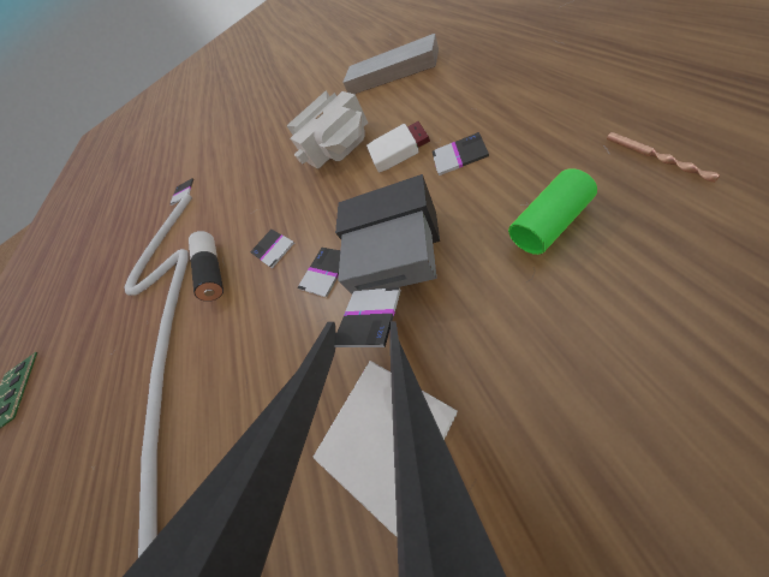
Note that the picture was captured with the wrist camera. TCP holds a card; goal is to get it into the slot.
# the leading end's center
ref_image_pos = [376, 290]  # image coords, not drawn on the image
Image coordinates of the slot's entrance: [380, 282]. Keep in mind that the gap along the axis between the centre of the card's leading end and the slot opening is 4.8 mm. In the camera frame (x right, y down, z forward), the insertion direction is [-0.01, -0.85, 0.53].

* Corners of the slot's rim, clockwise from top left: [354, 286], [404, 274], [407, 279], [358, 290]
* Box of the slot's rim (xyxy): [354, 274, 407, 290]
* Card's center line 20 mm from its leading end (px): [365, 323]
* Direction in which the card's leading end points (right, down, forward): [0.23, -0.71, 0.67]
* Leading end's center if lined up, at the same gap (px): [380, 291]

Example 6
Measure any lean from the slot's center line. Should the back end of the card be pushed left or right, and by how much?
Right, 14°

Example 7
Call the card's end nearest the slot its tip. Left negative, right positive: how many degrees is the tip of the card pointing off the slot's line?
14°

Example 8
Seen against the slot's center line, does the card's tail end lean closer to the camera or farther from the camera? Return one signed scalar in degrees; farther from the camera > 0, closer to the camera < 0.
-11

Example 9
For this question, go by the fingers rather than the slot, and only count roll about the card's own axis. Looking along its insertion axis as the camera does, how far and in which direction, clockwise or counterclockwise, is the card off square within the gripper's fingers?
It's 20° counterclockwise off square in the fingers.

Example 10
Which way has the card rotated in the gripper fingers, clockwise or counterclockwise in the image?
Counterclockwise

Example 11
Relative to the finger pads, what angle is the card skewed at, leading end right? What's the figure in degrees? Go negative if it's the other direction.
13

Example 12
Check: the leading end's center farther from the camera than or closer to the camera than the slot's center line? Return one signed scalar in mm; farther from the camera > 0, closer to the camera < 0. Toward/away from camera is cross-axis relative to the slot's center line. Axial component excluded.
-0.4
